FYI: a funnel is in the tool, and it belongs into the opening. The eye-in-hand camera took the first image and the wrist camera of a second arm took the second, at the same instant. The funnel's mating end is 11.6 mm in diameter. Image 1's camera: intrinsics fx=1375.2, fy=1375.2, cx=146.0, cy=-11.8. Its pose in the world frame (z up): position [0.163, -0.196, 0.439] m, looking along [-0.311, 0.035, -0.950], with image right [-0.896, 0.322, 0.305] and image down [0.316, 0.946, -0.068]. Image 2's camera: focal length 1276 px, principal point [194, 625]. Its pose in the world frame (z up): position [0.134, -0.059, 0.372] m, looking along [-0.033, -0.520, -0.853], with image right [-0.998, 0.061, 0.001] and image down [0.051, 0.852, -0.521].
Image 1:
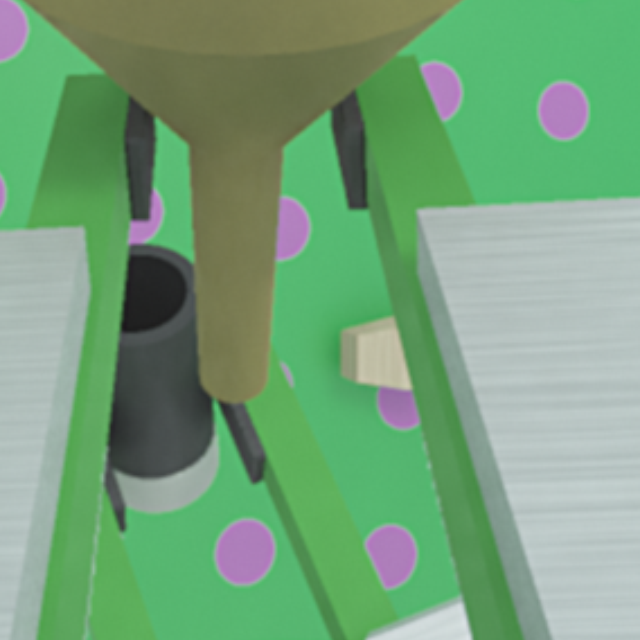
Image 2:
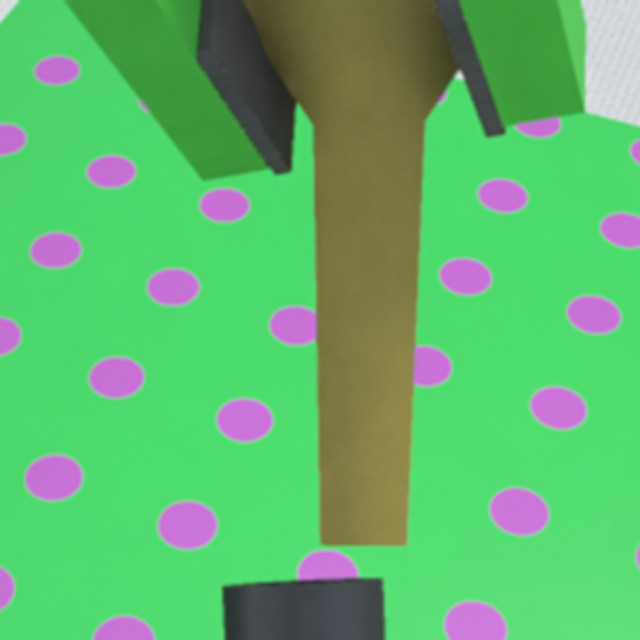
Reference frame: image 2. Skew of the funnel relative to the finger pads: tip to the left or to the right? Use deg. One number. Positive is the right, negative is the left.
-3.3

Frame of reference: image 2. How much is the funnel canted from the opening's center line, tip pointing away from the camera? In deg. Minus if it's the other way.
1.3

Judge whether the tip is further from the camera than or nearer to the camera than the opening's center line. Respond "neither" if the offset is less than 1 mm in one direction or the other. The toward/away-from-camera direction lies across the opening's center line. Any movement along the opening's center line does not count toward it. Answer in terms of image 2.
nearer

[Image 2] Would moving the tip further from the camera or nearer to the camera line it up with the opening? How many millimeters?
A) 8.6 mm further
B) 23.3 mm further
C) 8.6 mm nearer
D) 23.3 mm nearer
B

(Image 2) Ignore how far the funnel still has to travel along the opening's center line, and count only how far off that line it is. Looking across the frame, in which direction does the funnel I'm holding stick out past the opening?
To the right.

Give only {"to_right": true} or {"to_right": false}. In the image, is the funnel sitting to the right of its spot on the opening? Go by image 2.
{"to_right": true}

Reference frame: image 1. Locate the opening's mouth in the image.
[135, 292]

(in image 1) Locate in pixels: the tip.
[233, 375]

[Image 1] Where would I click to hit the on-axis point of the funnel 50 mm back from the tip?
[236, 92]

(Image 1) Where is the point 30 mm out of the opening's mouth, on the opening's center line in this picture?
[115, 142]

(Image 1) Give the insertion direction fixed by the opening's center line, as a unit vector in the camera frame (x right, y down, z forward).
[0.09, 0.81, 0.57]

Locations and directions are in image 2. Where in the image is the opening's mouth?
[302, 582]

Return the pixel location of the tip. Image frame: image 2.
[363, 545]

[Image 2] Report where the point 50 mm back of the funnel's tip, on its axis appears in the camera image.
[369, 59]

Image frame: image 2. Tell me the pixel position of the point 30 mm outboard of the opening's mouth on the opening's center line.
[291, 341]

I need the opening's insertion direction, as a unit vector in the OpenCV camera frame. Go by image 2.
[0.05, 1.00, 0.06]

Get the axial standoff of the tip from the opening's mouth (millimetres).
4.4 mm

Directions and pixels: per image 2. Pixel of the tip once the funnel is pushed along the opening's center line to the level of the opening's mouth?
[364, 586]

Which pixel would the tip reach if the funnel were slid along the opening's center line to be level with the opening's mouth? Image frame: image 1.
[235, 396]

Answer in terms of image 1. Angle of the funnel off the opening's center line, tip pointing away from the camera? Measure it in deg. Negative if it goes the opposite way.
0.5

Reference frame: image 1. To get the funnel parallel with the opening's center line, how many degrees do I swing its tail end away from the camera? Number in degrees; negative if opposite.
0.5
